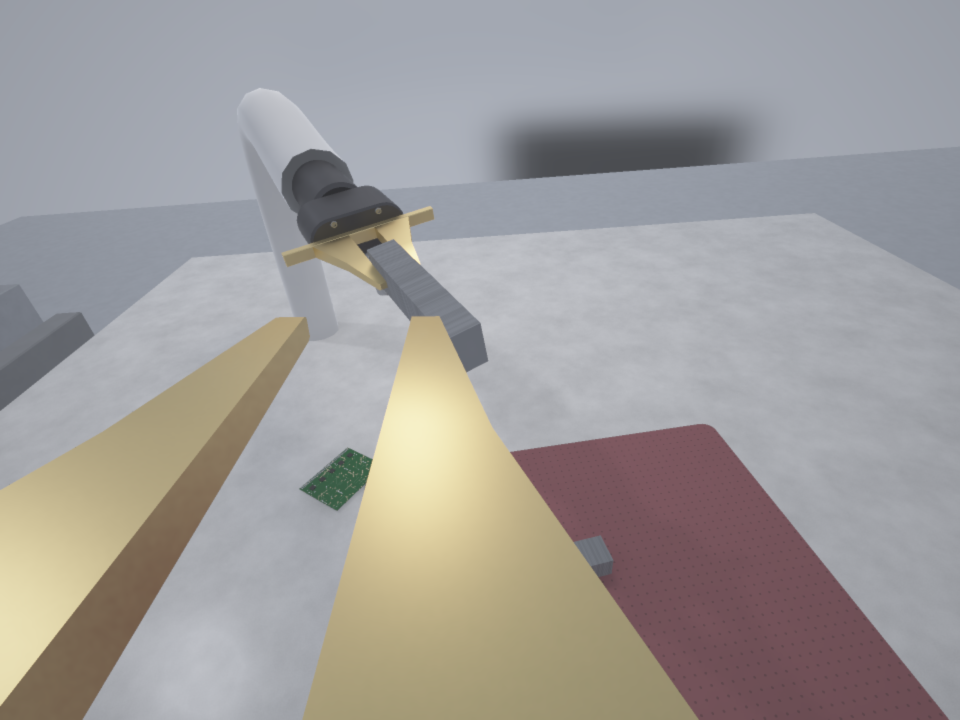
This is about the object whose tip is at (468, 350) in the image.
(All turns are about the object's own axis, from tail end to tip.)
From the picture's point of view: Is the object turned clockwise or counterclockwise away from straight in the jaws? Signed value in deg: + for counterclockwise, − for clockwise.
4
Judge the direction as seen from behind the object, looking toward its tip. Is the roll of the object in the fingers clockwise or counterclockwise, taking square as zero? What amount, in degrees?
clockwise, 4 deg
